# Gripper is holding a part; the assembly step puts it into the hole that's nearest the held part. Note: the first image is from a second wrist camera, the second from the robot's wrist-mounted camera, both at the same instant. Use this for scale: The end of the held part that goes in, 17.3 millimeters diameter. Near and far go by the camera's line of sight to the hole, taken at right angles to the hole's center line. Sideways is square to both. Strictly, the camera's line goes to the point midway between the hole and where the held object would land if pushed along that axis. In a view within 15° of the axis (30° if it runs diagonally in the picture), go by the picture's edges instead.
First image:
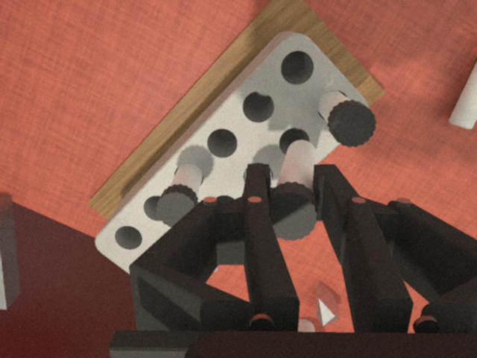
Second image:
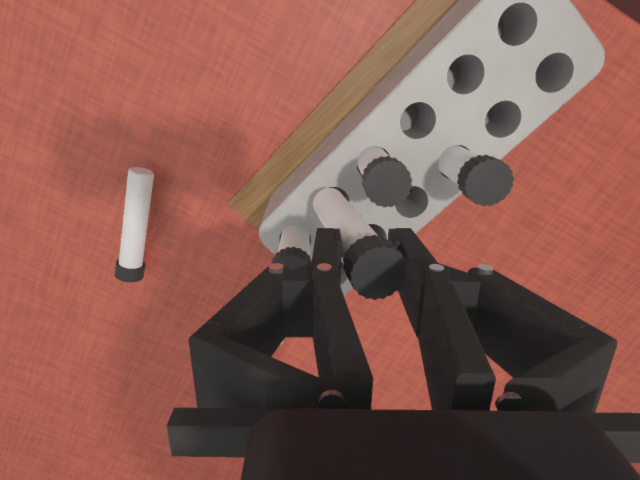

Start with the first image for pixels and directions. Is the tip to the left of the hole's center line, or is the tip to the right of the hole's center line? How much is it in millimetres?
1.5 mm right
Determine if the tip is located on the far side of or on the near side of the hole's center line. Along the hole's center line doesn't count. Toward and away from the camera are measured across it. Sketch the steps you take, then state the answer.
The first image: tip at (301,153), hole at (294,142)
The second image: tip at (328,202), hole at (333,203)
Let g be the gap along the axis, d the offset away from the first image's camera, and s the offset to the right in the first image
s ≈ 1.5 mm
In the first image it looks 7.6 mm out along the axis: 0.31 g + 0.95 d - 0.01 s = 7.6
In the second image it looks -0.6 mm out along the axis: 0.28 g - 0.93 d + 0.24 s = -0.6
Solving: g = 11.1 mm, d = 4.4 mm
=> far side
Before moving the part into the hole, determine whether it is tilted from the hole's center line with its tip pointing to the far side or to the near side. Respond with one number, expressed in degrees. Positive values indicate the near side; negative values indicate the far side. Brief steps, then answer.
Tip at (301,153)
50 mm back along its center line: (295,183)
If it were straight, that would be at (314,185)
The difference has a component of 8.6 px to the near side
At about 1.9 px/mm, that's 8.6 / 1.9 = 4.5 mm
Its rear end leans asin(4.5 / 50) = 5° that way, so its tip points to the far side
=> -5
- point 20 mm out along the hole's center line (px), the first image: (298,152)
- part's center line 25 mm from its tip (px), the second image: (339,217)
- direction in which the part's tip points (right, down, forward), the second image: [-0.17, -0.39, 0.91]
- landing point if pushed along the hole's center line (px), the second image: (327,197)
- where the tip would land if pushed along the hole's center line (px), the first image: (299,148)
